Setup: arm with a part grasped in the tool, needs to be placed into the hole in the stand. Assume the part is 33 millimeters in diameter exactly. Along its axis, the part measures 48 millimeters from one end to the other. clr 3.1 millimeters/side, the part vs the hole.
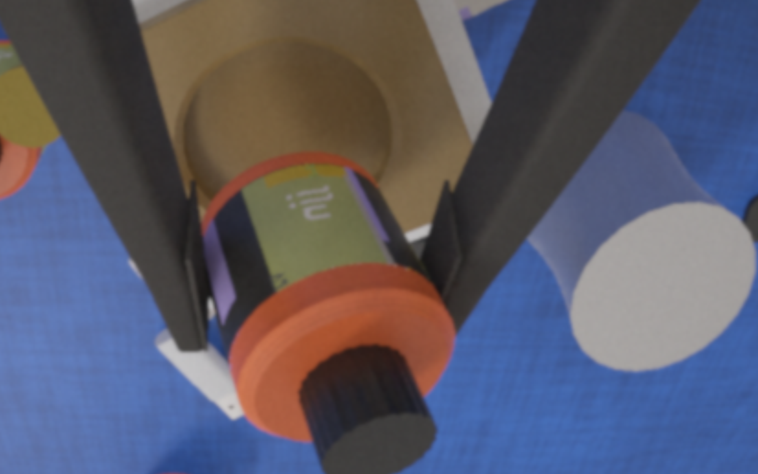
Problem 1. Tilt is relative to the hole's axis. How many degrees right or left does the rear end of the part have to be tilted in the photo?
12.8° left.
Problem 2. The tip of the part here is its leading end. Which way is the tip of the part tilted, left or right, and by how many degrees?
Left, 12.8 degrees
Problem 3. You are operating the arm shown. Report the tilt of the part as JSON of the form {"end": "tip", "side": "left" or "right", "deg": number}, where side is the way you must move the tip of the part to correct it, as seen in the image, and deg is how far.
{"end": "tip", "side": "right", "deg": 12.8}
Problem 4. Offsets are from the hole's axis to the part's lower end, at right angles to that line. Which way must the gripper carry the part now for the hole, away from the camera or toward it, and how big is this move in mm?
Toward the camera, 8 mm.
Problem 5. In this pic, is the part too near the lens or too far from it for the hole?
Too far
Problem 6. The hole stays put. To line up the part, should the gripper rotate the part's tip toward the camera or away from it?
Rotate the tip 9.4° away from the camera.
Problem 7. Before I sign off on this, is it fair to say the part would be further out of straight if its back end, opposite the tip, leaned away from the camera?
Yes
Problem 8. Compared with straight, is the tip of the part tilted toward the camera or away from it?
The tip is tilted 9.4° toward the camera.
